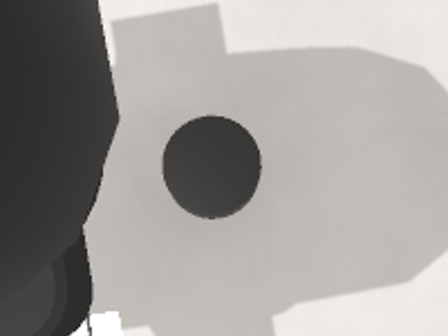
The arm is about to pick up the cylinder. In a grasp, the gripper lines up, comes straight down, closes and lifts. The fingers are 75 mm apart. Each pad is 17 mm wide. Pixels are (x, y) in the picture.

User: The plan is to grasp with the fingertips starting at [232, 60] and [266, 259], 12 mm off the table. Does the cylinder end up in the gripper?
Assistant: Yes
